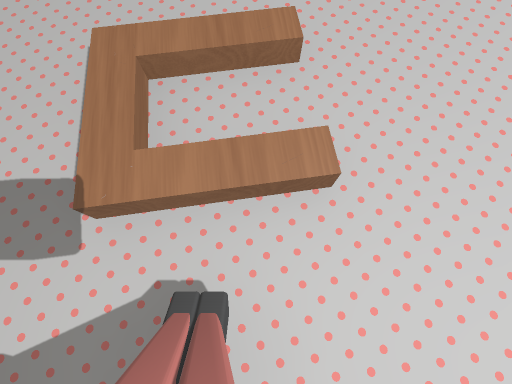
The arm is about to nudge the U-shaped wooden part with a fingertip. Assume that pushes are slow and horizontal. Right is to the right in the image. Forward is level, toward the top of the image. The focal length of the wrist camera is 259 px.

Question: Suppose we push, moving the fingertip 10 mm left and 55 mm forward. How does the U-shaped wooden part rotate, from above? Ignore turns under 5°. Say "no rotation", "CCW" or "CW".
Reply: no rotation

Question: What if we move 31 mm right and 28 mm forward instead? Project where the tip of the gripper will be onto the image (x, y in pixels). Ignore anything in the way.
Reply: (285, 225)
